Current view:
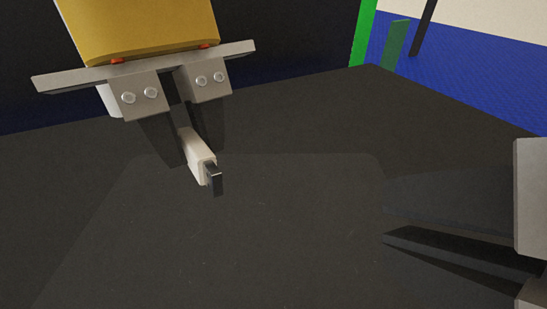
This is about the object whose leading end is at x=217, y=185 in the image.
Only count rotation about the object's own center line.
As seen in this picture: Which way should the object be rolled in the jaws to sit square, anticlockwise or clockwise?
Anticlockwise

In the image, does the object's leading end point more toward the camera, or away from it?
Toward

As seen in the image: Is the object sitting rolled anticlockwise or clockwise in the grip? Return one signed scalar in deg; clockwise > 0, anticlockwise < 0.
7.2
